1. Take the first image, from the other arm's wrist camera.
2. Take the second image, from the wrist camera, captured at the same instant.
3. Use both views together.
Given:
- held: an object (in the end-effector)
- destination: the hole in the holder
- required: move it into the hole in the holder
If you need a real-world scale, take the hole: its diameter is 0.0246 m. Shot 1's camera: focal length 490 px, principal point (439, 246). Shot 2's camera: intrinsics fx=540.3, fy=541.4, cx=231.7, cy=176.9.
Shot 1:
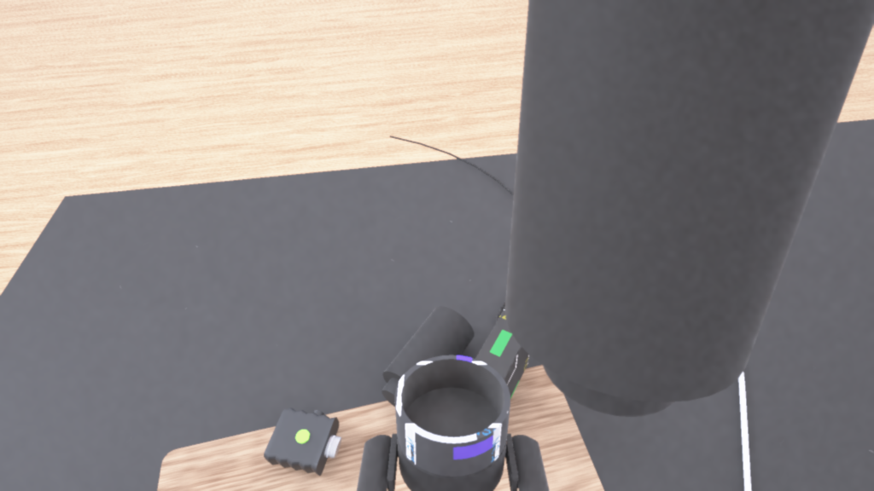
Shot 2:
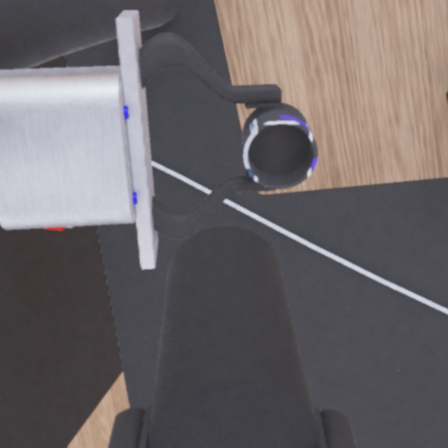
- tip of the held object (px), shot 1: (608, 367)
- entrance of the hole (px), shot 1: (452, 394)
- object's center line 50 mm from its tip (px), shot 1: (672, 56)
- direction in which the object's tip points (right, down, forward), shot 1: [0.00, 0.89, 0.46]
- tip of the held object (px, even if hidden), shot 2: (223, 259)
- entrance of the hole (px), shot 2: (280, 155)
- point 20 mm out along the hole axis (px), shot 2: (286, 177)
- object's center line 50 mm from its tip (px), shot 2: (229, 365)
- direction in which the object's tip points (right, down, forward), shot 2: [-0.05, -0.40, 0.92]
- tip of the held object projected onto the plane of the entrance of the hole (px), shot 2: (224, 219)
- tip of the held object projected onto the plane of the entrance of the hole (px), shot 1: (583, 475)
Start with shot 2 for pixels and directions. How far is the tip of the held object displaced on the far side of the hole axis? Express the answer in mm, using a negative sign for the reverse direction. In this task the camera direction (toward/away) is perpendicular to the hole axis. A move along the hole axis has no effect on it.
24.0
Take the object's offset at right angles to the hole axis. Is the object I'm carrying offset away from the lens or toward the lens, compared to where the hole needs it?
It's offset away from the lens.
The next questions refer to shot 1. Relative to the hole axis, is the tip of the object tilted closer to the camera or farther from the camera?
closer
